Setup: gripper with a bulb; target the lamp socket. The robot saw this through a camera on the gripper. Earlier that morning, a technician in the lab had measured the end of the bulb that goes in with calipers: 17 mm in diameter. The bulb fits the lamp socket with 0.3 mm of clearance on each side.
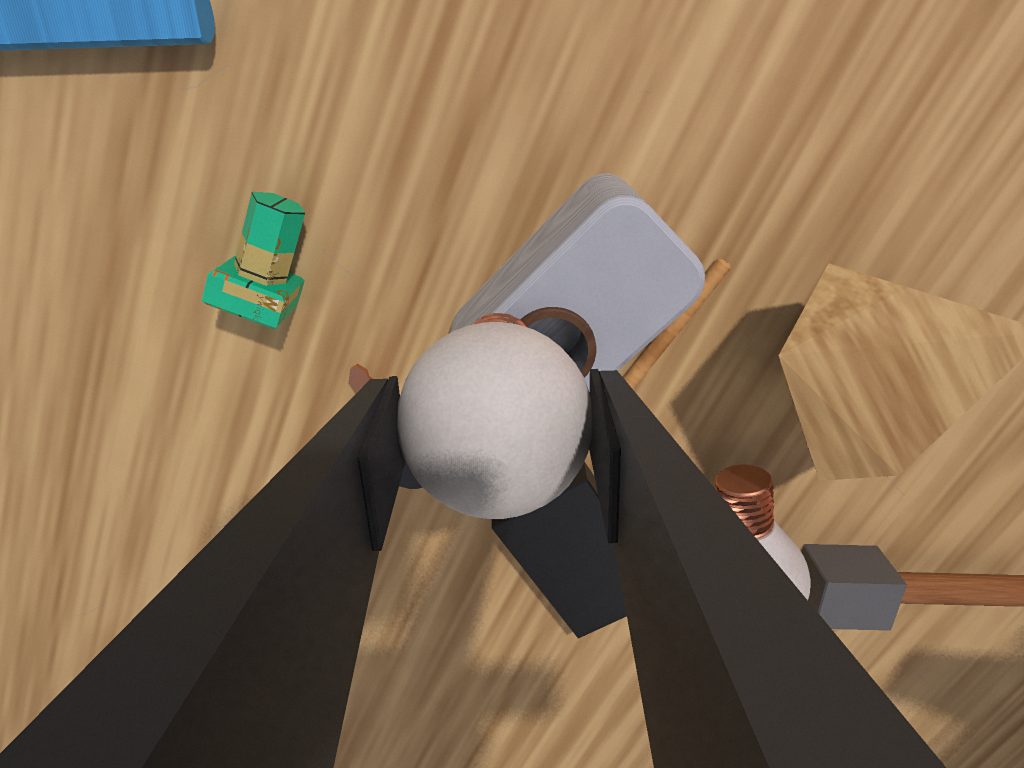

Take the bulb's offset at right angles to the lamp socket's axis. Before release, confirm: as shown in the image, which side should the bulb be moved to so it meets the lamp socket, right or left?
Right
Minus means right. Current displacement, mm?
12.6 mm
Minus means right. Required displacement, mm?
-12.6 mm
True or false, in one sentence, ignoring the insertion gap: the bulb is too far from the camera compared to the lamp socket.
False, it is not too far from the camera.
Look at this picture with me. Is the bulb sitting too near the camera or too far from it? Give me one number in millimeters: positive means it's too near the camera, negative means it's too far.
+2.8 mm
